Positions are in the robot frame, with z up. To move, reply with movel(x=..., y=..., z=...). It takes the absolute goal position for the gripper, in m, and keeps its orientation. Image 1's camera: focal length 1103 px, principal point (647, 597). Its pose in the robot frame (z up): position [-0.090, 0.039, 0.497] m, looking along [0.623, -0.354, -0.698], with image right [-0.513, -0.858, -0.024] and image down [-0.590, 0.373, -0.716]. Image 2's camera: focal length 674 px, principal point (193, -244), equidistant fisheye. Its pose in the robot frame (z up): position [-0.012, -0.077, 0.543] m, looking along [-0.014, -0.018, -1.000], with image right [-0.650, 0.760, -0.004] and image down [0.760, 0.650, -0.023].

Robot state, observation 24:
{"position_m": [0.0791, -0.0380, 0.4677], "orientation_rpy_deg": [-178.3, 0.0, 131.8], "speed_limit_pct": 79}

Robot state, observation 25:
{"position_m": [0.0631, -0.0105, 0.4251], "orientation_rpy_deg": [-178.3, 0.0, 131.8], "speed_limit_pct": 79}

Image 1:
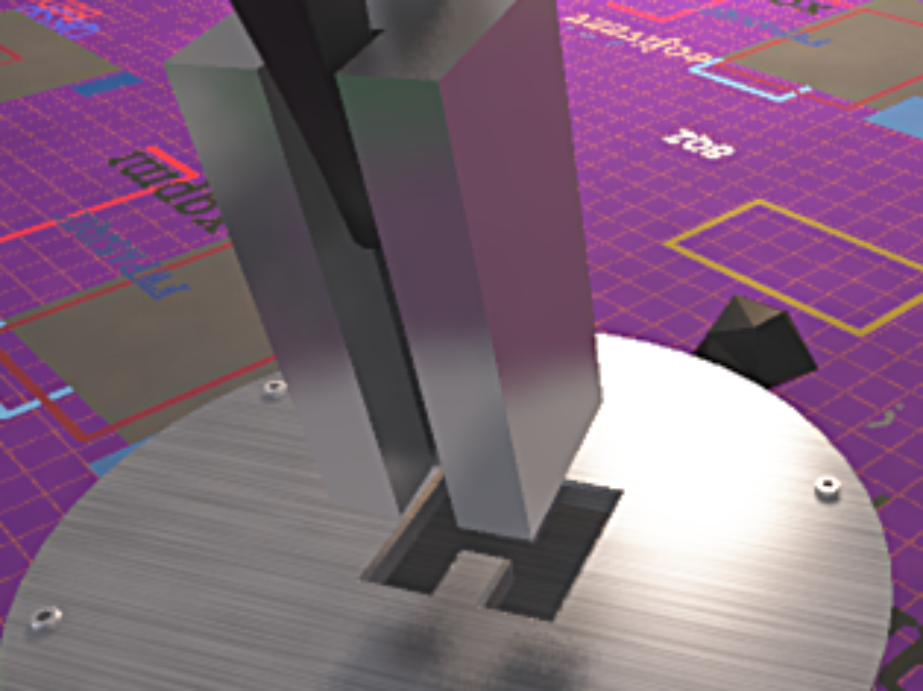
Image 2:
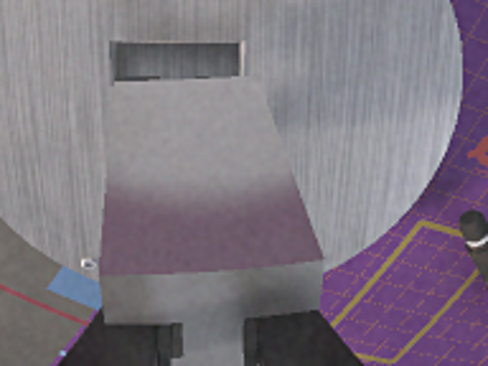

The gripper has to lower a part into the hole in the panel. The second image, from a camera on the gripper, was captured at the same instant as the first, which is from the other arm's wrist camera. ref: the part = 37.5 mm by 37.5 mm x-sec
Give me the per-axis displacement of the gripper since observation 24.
[-0.0160, 0.0275, -0.0426]

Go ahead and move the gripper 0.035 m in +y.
movel(x=0.0631, y=0.0245, z=0.4251)

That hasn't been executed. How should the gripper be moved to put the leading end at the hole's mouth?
movel(x=0.0649, y=-0.0133, z=0.4030)
